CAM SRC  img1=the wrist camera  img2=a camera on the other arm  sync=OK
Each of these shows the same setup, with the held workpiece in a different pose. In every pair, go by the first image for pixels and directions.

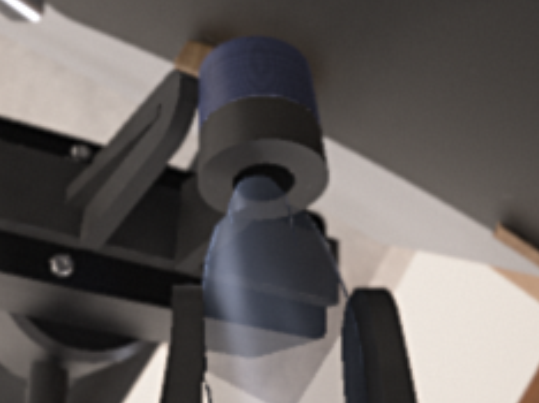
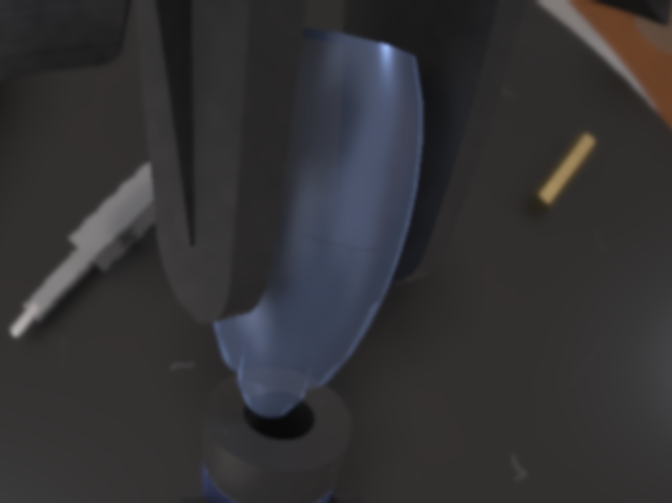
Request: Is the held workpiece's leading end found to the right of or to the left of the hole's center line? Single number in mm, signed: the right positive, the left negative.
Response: -1.3
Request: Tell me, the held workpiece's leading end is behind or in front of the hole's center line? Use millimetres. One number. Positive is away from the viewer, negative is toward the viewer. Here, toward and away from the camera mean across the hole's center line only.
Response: -1.4
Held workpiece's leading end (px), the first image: (255, 188)
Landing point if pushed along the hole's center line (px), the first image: (255, 178)

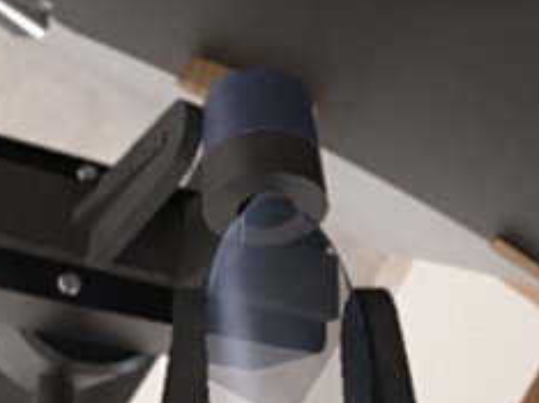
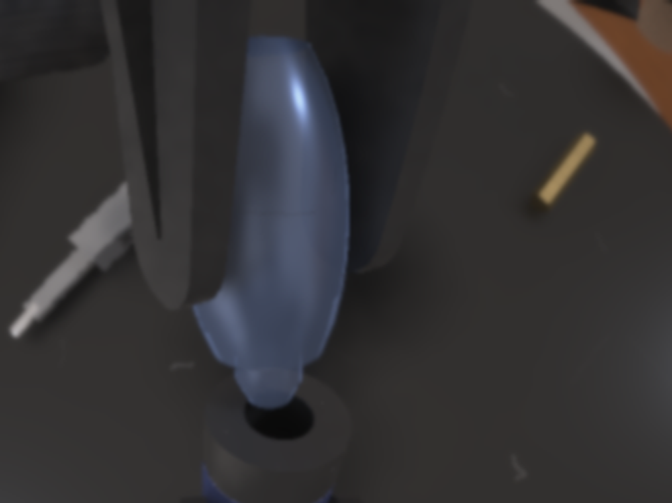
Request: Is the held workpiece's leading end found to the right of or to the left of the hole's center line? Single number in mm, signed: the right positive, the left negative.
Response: 0.6
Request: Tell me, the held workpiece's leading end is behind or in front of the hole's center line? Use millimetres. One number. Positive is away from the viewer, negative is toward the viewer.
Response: -2.8
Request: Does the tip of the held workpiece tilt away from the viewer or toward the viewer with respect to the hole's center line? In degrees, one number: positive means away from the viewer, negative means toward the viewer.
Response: 13
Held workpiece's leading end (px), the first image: (269, 205)
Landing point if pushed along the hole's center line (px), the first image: (269, 201)
